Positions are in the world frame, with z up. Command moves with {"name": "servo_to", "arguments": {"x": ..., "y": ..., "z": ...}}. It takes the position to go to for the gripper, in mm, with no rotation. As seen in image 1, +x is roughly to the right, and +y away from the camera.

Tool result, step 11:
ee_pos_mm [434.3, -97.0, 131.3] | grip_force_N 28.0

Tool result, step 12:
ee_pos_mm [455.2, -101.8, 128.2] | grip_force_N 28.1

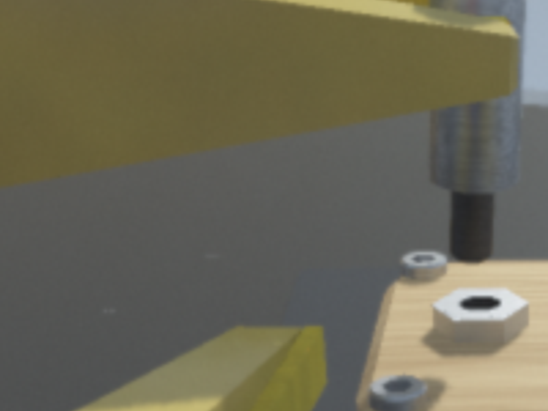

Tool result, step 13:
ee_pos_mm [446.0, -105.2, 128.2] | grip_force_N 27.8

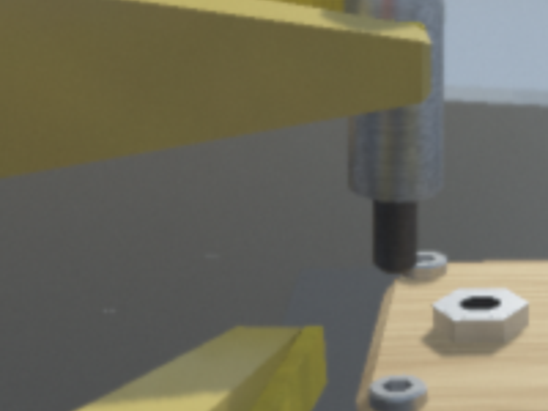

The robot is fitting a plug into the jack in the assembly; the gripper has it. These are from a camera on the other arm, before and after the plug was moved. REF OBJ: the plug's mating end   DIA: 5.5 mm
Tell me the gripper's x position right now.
446.0

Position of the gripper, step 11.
[434.3, -97.0, 131.3]

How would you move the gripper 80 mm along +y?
{"name": "servo_to", "arguments": {"x": 446.0, "y": -25.2, "z": 128.2}}
